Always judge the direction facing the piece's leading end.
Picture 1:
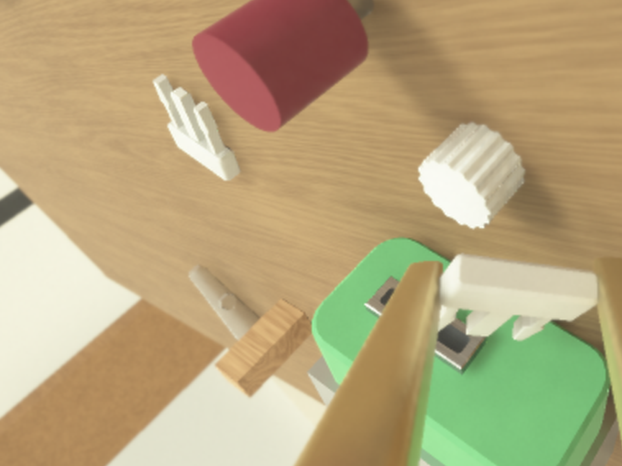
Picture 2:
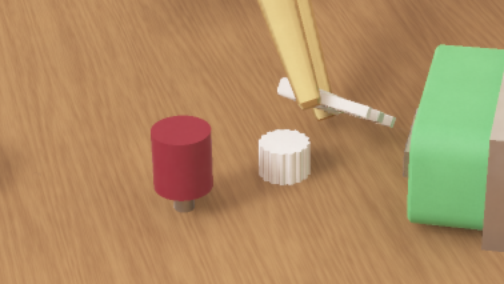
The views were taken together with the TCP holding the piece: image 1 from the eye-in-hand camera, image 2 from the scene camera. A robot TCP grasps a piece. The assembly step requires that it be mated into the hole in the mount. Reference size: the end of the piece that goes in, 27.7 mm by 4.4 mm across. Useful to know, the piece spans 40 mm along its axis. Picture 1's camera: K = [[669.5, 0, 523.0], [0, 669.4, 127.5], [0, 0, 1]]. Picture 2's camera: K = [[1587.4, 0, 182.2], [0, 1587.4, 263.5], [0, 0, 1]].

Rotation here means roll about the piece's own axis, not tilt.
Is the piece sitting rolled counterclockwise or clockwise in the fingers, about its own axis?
counterclockwise
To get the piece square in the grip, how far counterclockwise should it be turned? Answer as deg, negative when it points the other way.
-2.2
